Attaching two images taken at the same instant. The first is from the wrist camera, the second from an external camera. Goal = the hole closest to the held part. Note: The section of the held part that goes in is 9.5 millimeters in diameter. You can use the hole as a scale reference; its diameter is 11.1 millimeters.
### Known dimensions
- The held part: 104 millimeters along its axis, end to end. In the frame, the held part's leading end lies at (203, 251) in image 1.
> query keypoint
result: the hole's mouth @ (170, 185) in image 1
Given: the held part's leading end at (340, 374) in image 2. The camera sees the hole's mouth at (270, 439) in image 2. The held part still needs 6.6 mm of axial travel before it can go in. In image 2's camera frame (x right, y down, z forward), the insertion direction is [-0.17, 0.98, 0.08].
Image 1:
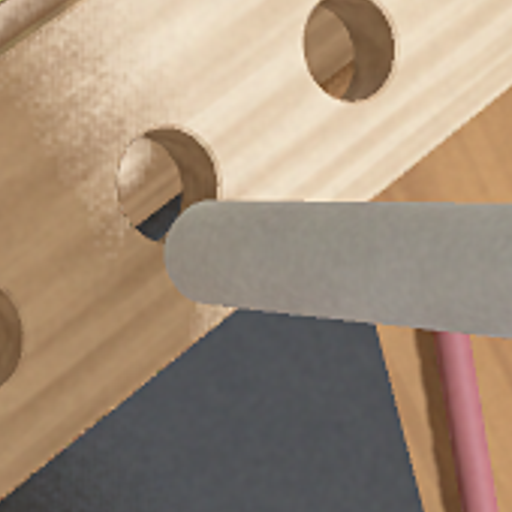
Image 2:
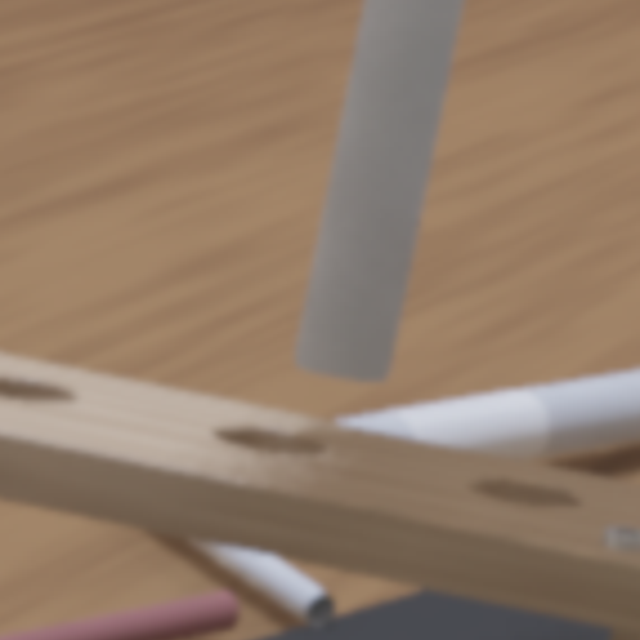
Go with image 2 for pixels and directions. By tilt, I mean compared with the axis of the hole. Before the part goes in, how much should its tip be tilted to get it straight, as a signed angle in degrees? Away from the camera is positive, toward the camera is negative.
+5°

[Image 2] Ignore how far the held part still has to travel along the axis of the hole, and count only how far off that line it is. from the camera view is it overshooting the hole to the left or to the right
to the right

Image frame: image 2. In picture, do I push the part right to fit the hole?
No

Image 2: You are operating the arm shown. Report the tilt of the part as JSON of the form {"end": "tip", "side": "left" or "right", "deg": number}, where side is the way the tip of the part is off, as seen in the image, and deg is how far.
{"end": "tip", "side": "left", "deg": 2}

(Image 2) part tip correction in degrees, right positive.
2

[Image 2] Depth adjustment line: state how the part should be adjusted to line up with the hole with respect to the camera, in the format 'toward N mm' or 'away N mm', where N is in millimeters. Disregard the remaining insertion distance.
toward 4 mm
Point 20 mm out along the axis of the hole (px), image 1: (301, 163)
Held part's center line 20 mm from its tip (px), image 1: (357, 261)
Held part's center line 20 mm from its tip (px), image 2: (380, 173)
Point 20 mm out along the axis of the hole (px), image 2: (304, 238)
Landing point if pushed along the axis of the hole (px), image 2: (329, 439)
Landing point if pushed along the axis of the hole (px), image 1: (163, 255)
